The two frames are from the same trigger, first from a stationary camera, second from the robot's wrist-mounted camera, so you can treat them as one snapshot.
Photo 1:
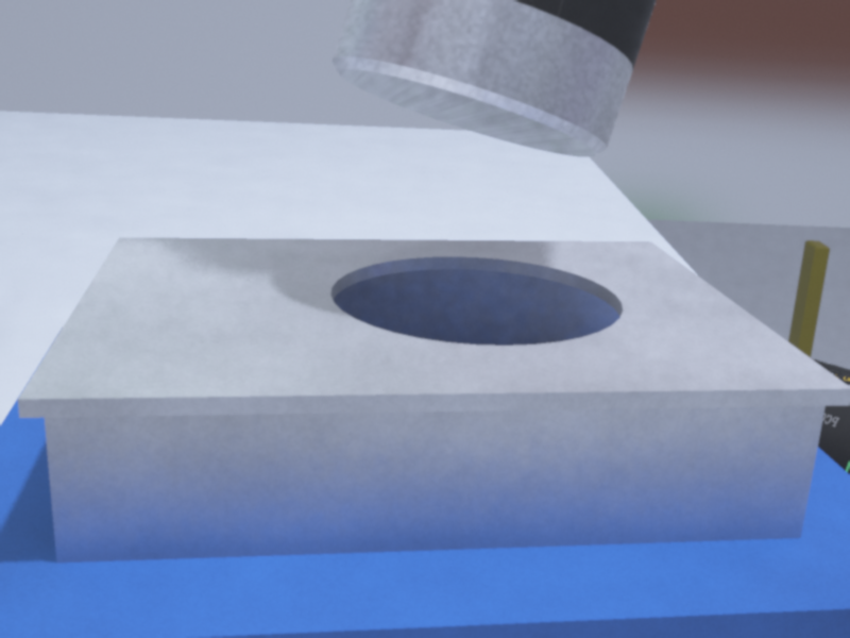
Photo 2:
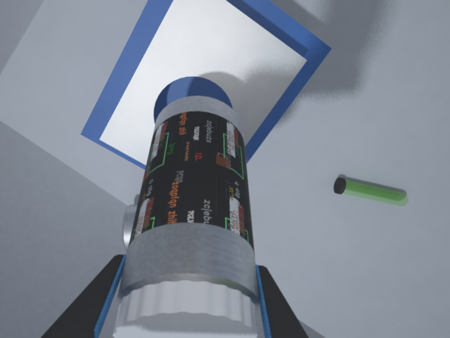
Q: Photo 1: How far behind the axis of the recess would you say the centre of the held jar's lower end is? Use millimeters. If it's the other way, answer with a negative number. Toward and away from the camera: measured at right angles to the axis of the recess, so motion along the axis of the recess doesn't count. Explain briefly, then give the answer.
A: Photo 1: leading end at [466, 115], recess at [476, 295]
Photo 2: leading end at [199, 132], recess at [193, 117]
Let g be the gap along the axis, d the offset away from photo 1's camera, and s the offset to the right in photo 1
s ≈ -4.6 mm
In photo 1 it looks 40.0 mm out along the axis: 0.96 g + 0.3 d = 40.0
In photo 2 it looks 6.3 mm across the axis (right is positive): 0.87 d - 0.5 s = 6.3
Solving: g = 40.2 mm, d = 4.6 mm
Final answer: 4.6
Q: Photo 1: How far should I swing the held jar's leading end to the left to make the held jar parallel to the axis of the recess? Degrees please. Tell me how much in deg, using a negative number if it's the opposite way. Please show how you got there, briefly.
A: Leading end at [466, 115]
20 mm back along its center line: [494, 27]
If it were straight, that would be at [471, 21]
The difference has a component of 23.0 px to the right
At about 4.56 px/mm, that's 23.0 / 4.56 = 5.0 mm
Its back end leans asin(5.0 / 20) = 14° that way, so its leading end points to the left
Final answer: -14
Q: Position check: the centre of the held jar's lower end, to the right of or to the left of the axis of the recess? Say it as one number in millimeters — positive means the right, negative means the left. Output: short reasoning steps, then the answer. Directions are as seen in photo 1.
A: Leading end at [466, 115], recess at [476, 295]
Gap along the axis ≈ 40.4 mm
Pushed straight in, it lands at [456, 288]
Its miss has a component of 19.5 px to the left
Scale that way ≈ 4.27 px/mm
Offset = 19.5 / 4.27 = 4.6 mm
Final answer: -4.6
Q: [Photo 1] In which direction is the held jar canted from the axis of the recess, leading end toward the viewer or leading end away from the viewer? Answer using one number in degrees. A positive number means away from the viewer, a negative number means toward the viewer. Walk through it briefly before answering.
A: If it were straight, the held jar would be seen about 83° from end-on
It's seen about 97° from end-on
Its back end leans 97 - 83 = 14° away from the viewer, so its leading end points toward the viewer
Final answer: -14
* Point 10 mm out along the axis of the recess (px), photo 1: [478, 253]
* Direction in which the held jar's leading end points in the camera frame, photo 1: [-0.30, 0.95, 0.09]
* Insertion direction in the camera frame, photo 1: [-0.04, 0.95, 0.32]
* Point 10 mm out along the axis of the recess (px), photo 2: [192, 120]
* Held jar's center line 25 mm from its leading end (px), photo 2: [197, 155]
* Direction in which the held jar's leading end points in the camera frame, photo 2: [-0.01, -0.70, 0.72]
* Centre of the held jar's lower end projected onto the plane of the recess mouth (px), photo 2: [201, 117]
